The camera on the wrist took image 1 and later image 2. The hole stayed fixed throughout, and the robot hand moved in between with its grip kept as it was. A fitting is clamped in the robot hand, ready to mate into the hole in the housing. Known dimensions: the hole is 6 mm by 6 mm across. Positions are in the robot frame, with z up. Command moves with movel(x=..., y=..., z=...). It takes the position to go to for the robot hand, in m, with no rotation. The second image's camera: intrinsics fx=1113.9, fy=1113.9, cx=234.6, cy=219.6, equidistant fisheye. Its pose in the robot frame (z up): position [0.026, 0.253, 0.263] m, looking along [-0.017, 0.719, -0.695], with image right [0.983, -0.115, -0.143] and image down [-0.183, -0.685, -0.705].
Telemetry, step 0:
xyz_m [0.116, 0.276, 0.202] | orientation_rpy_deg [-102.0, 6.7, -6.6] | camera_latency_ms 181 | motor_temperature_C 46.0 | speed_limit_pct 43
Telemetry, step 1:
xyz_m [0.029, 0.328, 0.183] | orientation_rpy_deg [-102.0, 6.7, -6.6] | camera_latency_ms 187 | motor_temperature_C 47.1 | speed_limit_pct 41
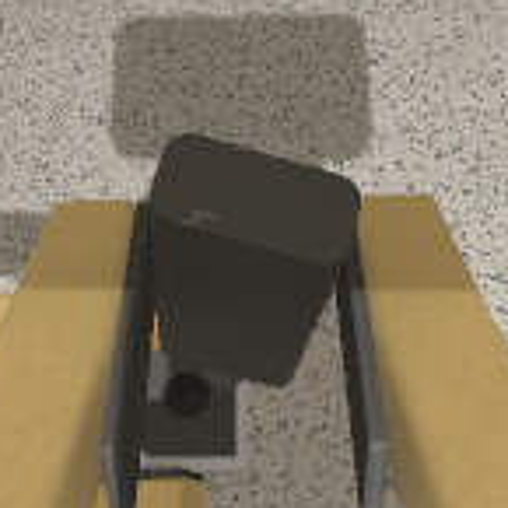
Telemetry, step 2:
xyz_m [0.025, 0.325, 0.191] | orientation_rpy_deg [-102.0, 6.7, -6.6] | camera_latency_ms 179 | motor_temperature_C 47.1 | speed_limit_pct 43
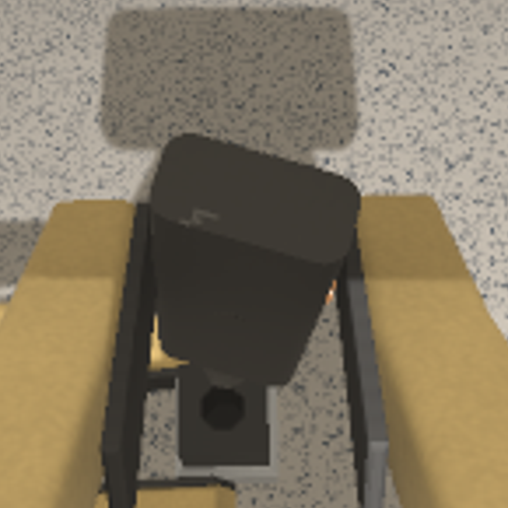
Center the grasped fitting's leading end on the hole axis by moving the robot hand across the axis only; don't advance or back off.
movel(x=0.024, y=0.324, z=0.191)

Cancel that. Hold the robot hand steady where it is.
movel(x=0.025, y=0.325, z=0.191)
